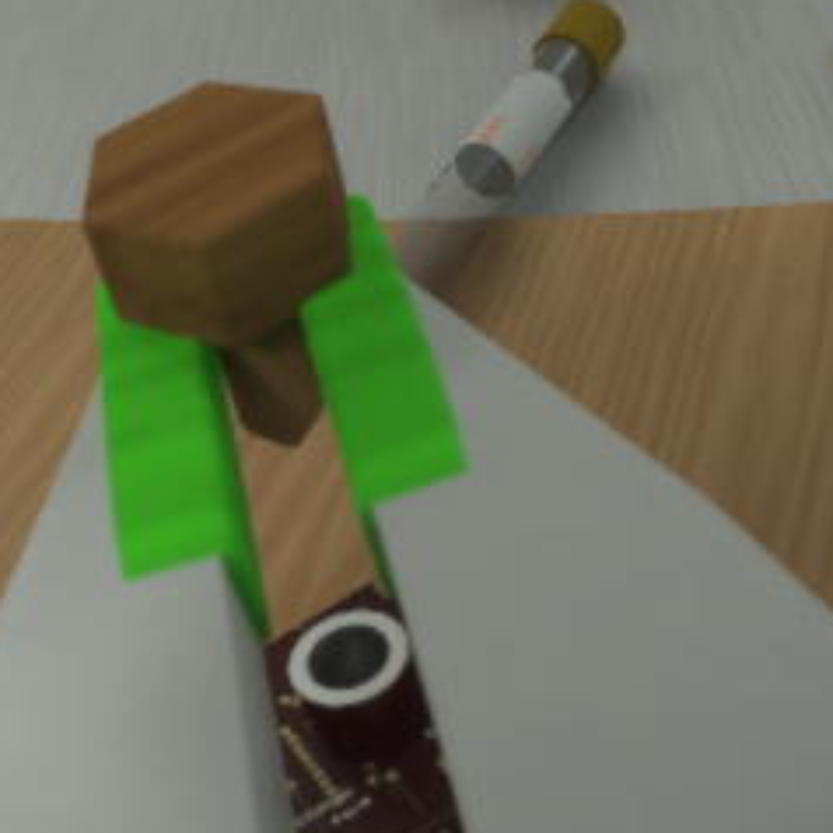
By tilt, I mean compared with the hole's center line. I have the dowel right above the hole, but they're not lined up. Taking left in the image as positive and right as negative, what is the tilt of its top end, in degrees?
-3°

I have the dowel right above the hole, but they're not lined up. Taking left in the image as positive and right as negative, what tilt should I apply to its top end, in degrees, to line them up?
3°

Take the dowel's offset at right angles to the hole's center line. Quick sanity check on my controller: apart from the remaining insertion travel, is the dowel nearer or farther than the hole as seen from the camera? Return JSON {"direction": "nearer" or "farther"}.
{"direction": "farther"}

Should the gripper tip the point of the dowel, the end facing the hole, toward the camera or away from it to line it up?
Toward the camera

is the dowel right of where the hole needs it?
yes

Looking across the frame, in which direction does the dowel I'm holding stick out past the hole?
To the right.
